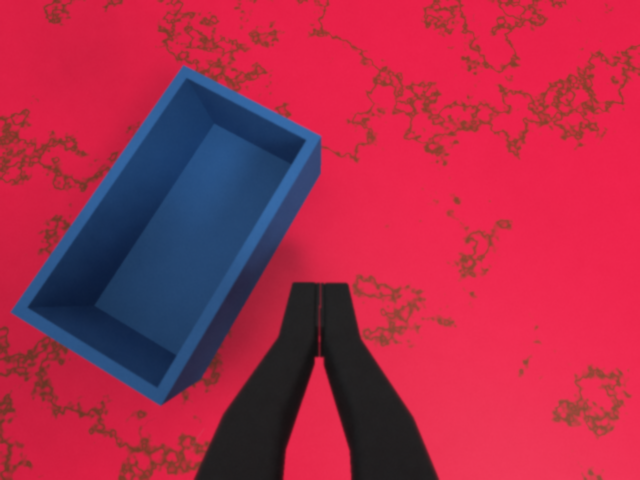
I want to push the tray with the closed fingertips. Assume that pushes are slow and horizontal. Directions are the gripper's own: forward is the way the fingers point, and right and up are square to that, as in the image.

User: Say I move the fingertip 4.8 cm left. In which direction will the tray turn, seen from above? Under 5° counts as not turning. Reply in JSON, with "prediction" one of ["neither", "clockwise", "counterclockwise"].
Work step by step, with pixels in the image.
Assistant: The push goes from (320, 297) to (187, 294).
In the image, it goes mostly left.
The center of mass is at (196, 232). Projected to the push's height, it's at (183, 225).
The push's line passes below the center of mass.
Pushing left, below the center of mass, turns it clockwise.
Answer: {"prediction": "clockwise"}

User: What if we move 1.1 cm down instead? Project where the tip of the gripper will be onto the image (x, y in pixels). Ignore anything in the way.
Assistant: (319, 319)

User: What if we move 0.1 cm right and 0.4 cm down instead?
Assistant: (322, 305)

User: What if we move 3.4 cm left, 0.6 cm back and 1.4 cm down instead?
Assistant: (225, 337)

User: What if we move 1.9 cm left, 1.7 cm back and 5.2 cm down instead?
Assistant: (269, 426)

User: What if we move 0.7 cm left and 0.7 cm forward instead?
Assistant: (301, 284)
